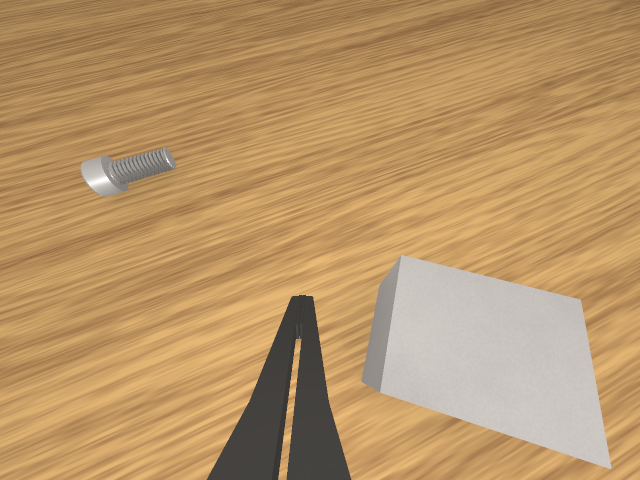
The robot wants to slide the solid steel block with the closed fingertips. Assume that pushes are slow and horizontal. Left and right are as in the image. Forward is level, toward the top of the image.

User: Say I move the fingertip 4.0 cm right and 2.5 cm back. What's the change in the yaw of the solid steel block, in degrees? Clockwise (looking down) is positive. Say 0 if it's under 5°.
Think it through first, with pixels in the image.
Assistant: The push goes from (302, 301) to (395, 361).
In the image, it goes mostly right.
The center of mass is at (456, 346). Projected to the push's height, it's at (460, 345).
The push's line passes below the center of mass.
Pushing right, below the center of mass, turns it counterclockwise.
Answer: -24
